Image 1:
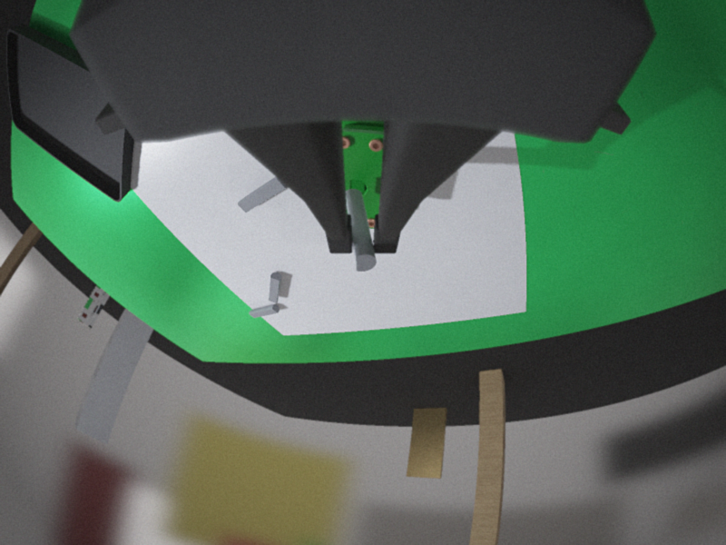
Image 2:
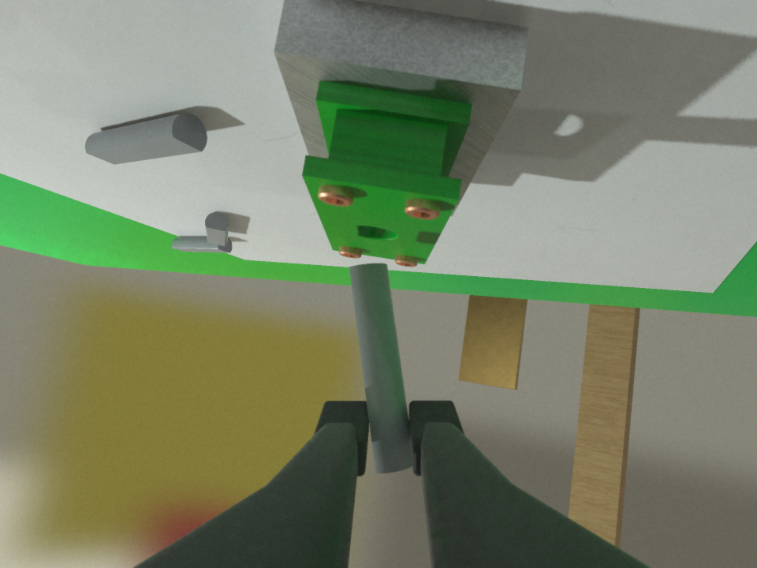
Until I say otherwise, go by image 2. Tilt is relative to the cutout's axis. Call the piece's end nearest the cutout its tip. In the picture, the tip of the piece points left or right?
left

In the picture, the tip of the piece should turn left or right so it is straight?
right

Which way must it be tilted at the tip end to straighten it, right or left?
right

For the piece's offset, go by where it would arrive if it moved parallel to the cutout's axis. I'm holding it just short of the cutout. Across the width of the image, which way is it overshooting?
To the left.

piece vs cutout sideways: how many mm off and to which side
1 mm, left
